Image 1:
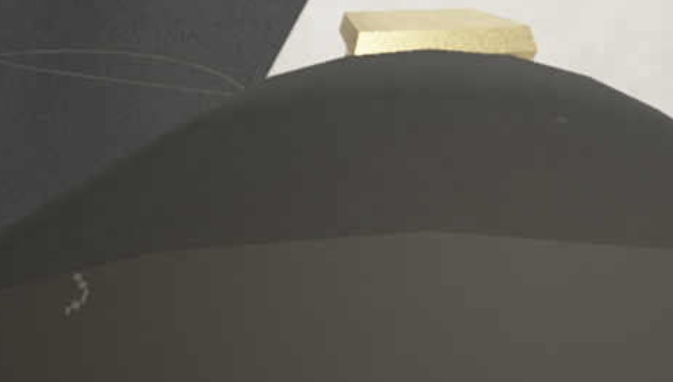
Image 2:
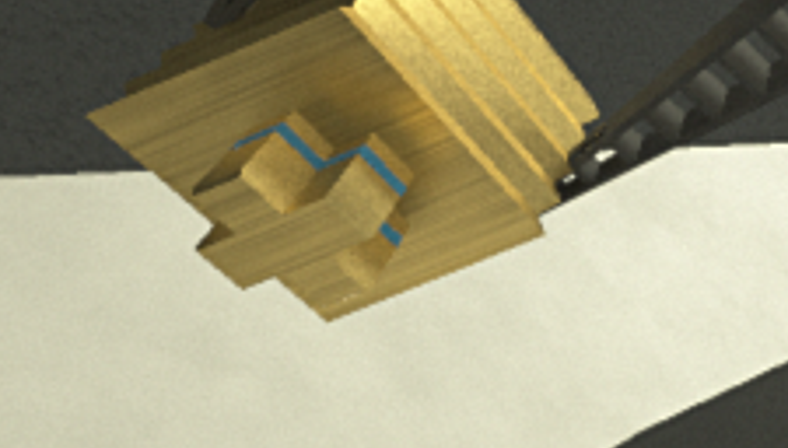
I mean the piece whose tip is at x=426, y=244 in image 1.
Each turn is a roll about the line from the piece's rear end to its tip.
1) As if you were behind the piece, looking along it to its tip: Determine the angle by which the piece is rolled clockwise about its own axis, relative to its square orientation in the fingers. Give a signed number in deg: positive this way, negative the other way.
-15.1
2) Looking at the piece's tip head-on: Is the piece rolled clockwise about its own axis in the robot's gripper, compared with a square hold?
yes
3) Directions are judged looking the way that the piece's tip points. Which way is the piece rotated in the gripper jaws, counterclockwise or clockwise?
counterclockwise
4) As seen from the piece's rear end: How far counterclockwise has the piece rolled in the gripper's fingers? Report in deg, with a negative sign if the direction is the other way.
15.1
